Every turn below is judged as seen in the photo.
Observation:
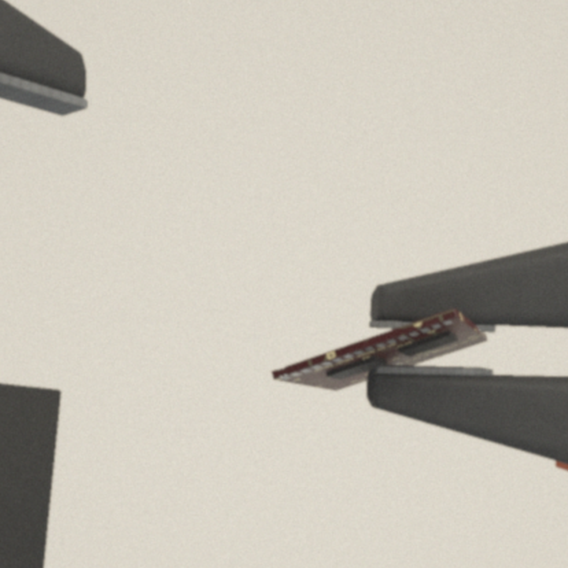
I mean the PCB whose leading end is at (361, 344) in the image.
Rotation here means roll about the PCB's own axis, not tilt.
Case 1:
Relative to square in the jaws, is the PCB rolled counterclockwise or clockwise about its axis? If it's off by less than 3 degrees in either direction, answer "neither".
counterclockwise
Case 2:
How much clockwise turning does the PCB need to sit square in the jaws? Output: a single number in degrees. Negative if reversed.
+22
